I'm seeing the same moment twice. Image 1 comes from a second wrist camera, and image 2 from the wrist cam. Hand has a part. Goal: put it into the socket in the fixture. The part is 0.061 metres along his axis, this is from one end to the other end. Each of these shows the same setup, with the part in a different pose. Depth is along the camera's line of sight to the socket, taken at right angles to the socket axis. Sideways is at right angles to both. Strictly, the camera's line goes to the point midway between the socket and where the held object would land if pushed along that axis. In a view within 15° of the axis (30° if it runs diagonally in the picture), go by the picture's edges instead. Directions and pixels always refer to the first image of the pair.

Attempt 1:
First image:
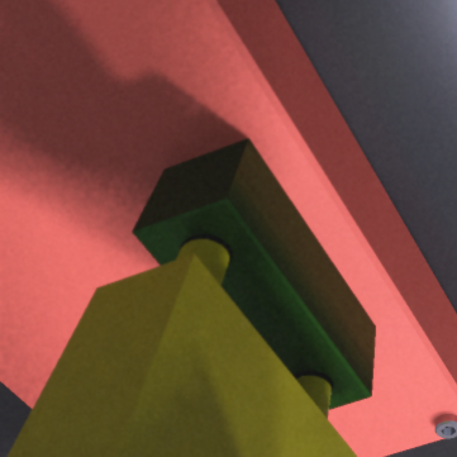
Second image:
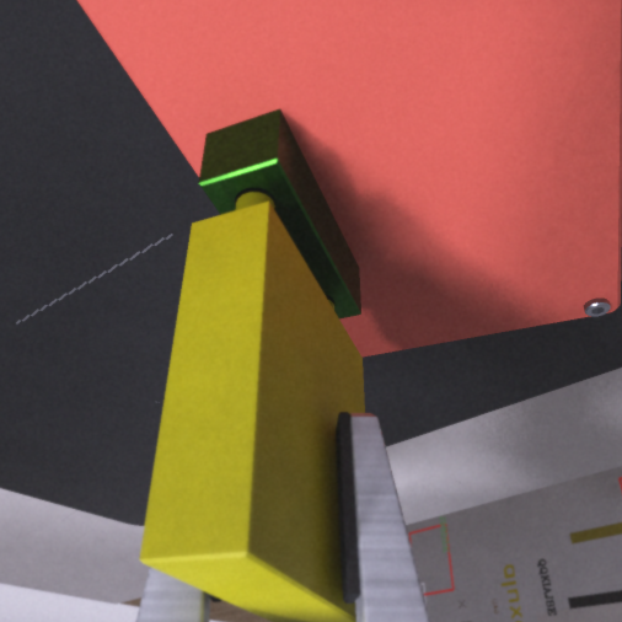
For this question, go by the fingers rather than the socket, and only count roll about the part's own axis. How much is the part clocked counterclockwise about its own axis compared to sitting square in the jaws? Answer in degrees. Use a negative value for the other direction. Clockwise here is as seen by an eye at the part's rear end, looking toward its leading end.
23

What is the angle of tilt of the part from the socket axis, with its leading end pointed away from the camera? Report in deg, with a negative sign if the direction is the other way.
0

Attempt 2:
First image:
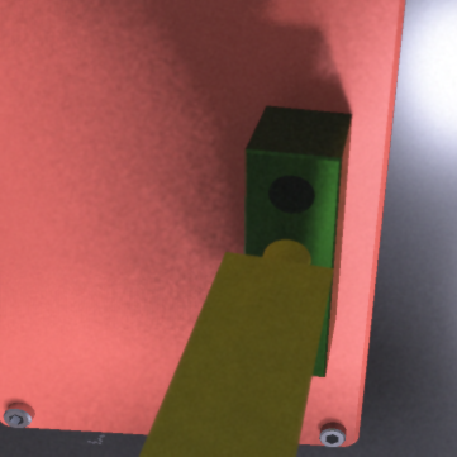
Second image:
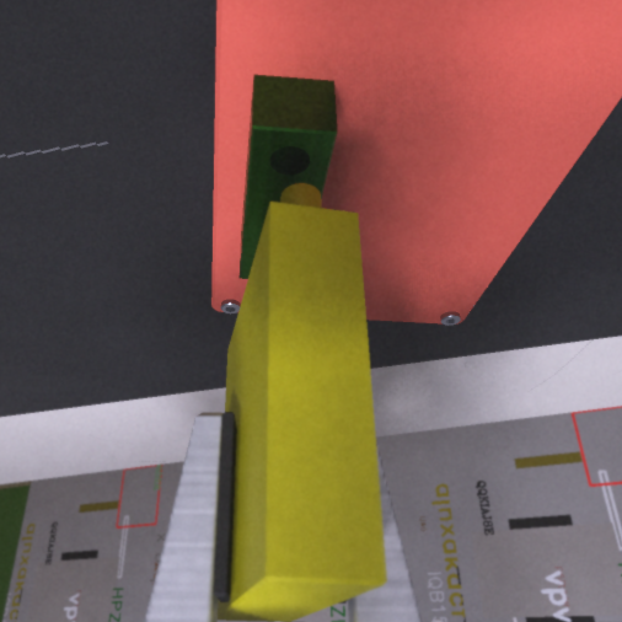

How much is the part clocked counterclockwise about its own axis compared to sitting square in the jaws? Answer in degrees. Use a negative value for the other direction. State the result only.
-12

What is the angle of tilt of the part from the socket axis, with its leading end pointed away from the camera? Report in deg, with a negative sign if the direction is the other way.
0

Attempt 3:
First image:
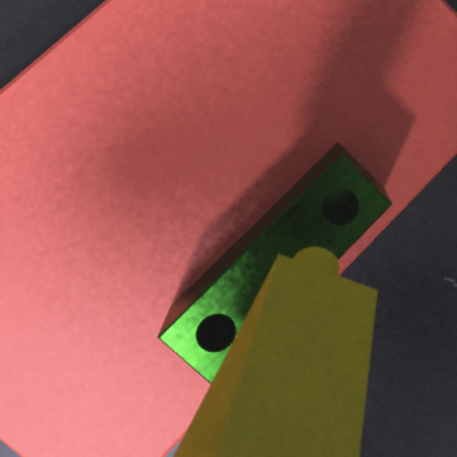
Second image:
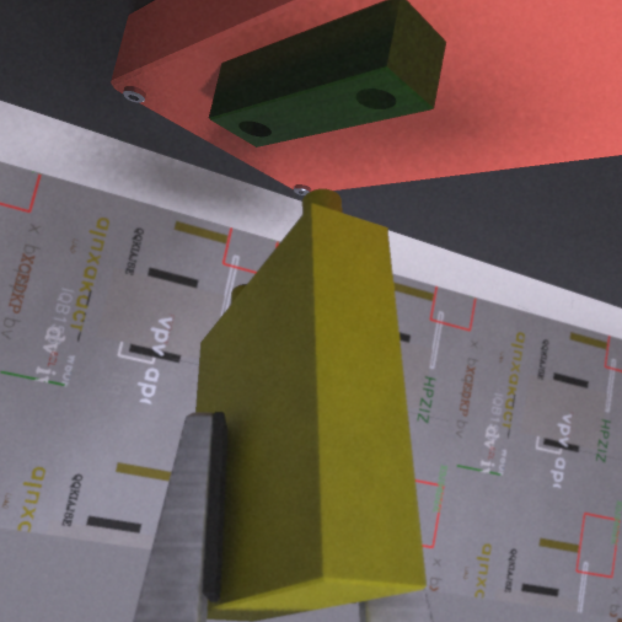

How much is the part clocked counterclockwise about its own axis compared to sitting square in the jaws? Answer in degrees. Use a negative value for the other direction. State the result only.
-26

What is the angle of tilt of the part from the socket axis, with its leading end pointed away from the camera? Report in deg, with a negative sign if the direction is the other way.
-23

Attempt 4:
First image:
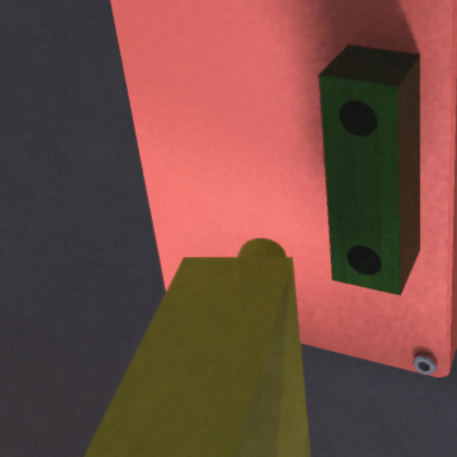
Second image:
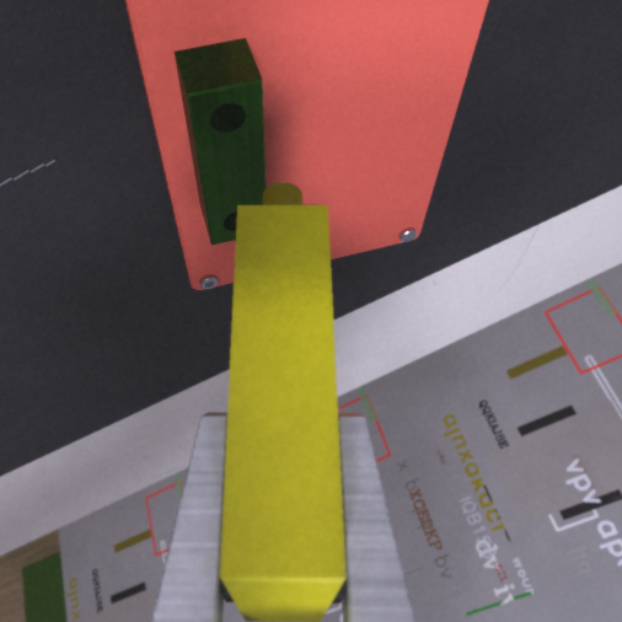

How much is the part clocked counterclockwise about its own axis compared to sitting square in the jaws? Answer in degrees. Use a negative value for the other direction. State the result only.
0

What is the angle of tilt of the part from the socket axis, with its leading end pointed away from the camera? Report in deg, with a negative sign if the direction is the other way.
8

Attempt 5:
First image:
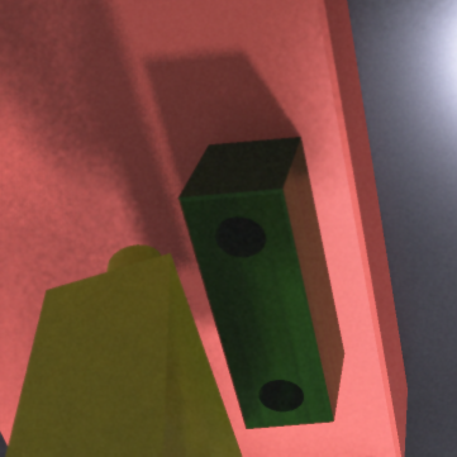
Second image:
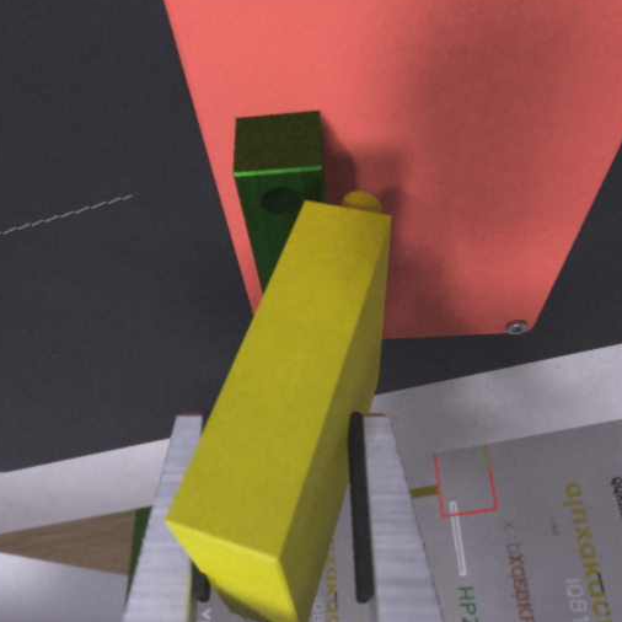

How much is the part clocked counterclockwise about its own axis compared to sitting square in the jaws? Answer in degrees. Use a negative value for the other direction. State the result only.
5
